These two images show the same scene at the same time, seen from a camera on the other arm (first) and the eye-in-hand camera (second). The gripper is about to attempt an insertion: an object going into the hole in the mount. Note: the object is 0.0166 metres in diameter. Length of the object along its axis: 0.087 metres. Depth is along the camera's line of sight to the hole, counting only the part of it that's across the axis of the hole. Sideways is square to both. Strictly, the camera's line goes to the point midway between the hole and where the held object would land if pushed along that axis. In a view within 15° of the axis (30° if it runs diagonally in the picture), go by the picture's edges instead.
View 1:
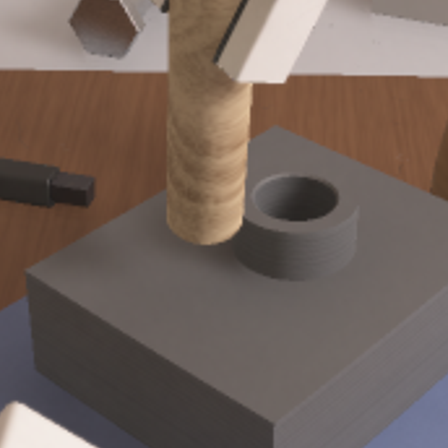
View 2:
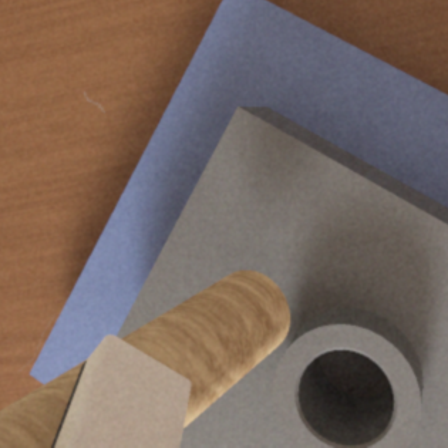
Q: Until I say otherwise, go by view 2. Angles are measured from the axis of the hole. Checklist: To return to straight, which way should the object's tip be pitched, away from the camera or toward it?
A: The tip should be pitched 11° away from the camera.
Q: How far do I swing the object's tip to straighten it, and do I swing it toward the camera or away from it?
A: 11°, away from the camera
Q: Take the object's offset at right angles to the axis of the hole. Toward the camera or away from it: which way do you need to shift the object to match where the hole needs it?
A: Away
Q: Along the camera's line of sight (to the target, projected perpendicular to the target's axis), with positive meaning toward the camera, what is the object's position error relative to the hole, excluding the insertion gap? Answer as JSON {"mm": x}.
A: {"mm": 5.7}
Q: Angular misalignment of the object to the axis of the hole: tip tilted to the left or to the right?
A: right
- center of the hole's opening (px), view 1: (295, 196)
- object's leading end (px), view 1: (204, 215)
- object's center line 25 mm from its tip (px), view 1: (207, 133)
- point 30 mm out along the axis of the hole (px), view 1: (299, 80)
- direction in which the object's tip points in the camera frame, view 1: [-0.01, 0.75, 0.66]
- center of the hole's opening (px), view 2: (345, 398)
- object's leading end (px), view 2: (251, 311)
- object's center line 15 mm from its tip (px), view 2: (214, 337)
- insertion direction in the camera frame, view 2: [0.26, 0.00, 0.97]
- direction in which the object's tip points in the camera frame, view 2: [0.46, -0.09, 0.88]
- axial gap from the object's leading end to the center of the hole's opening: 4.0 mm
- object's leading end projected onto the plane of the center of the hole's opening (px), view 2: (255, 306)
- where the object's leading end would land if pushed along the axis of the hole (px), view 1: (204, 230)
